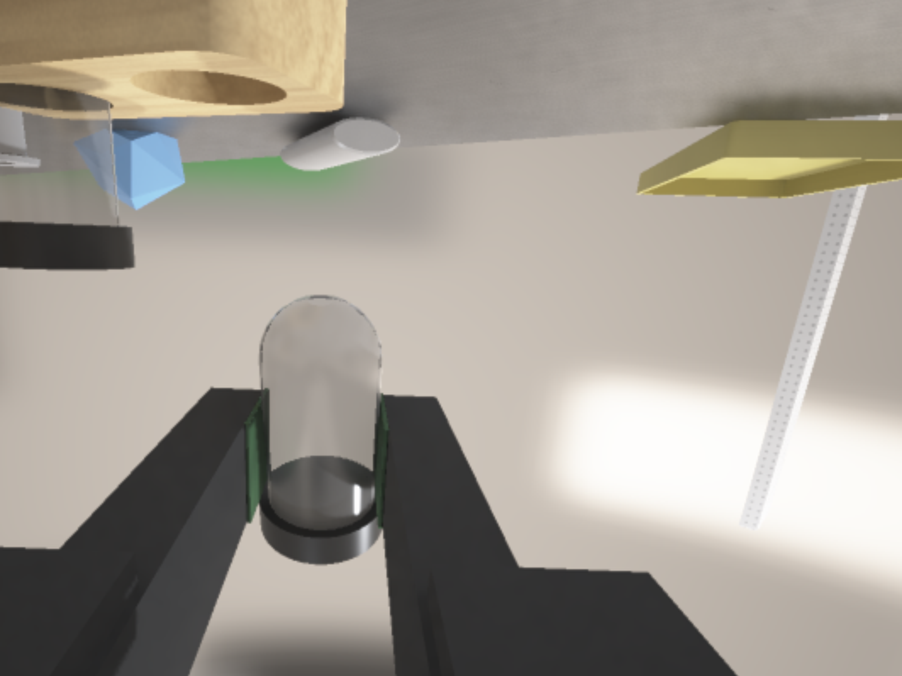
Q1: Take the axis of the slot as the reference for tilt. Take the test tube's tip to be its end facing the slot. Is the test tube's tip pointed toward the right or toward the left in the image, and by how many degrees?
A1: Toward the left, 3°
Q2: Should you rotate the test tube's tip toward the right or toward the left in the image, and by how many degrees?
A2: Toward the right, 3°
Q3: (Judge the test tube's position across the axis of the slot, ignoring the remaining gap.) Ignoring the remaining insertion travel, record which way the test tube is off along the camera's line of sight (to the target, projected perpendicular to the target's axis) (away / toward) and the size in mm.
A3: Toward, 4.5 mm
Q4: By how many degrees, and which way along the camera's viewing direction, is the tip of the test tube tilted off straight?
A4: 16° toward the camera
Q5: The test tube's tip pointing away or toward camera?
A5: toward
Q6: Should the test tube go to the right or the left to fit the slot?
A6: It should go to the left.
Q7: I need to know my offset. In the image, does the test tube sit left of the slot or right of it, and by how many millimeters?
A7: Right of it, 20.4 mm
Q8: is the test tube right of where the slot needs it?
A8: yes
